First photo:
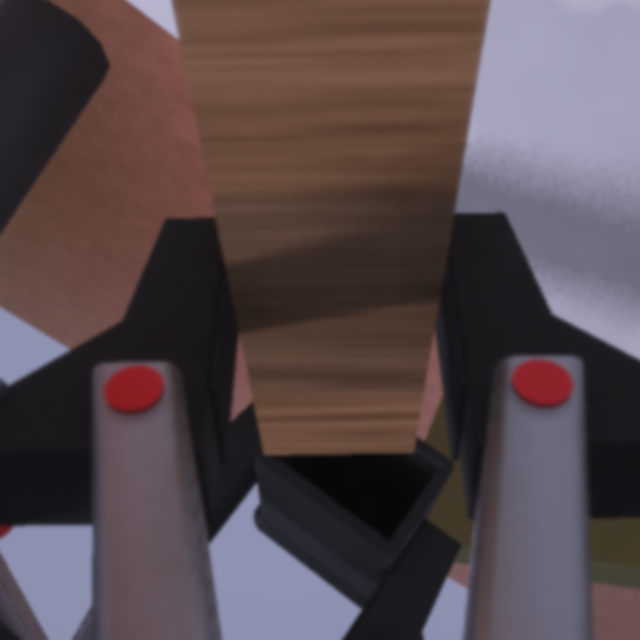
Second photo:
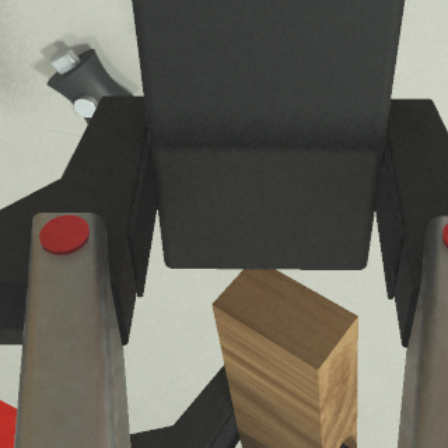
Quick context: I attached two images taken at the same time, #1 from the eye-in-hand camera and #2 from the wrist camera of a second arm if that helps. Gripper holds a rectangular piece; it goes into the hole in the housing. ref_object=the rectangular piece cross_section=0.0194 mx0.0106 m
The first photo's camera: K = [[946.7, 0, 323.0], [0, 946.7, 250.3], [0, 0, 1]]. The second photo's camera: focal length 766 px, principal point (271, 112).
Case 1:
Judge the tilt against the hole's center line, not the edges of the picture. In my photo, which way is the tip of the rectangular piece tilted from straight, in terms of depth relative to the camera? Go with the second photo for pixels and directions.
Toward the camera
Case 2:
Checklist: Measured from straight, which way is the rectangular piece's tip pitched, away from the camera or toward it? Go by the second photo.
The tip is pitched 2° toward the camera.
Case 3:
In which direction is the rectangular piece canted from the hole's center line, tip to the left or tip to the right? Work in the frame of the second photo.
Left
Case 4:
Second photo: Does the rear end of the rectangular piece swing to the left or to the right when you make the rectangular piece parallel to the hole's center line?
Left
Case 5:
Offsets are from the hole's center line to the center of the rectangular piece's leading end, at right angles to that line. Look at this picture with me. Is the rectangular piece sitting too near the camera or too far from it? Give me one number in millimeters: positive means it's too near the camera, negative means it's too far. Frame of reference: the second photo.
+1.4 mm
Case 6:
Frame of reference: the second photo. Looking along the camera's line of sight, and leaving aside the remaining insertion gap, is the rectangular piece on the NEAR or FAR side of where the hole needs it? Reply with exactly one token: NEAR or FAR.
NEAR
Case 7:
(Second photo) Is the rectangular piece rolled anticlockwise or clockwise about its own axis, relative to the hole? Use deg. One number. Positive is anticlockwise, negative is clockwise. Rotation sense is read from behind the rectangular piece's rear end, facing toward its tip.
37
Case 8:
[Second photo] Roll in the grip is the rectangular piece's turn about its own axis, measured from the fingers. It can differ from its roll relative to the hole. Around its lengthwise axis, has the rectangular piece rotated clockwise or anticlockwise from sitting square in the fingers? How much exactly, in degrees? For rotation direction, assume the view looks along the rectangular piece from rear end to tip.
0°
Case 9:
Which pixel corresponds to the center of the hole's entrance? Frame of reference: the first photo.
(353, 458)
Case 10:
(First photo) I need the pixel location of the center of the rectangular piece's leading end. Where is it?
(338, 415)
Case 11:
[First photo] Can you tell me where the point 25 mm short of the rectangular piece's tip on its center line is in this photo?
(336, 327)
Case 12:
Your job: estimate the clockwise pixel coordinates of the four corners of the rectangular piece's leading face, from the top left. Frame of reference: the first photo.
(266, 379), (409, 377), (413, 452), (264, 454)
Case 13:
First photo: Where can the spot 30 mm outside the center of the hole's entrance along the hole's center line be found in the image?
(367, 389)
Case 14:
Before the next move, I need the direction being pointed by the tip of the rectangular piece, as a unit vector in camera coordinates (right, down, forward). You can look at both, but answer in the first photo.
[0.02, 0.54, 0.84]
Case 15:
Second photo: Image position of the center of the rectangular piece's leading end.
(283, 310)
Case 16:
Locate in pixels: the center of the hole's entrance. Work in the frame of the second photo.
(266, 218)
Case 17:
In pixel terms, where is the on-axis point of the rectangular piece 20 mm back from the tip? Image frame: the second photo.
(291, 378)
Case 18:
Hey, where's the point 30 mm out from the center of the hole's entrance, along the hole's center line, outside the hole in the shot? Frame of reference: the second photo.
(265, 344)
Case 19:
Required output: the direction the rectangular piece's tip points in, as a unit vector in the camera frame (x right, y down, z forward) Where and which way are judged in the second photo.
[-0.07, -0.75, -0.66]
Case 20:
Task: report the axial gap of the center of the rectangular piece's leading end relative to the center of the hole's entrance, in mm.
18.6
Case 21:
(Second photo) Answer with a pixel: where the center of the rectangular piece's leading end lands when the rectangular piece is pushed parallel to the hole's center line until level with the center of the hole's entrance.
(286, 226)
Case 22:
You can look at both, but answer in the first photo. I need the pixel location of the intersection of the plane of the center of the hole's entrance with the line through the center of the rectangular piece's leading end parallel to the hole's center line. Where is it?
(333, 455)
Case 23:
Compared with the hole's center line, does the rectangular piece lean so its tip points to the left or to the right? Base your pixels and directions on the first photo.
Right
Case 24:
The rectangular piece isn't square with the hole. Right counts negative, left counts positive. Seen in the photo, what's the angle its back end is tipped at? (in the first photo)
3°
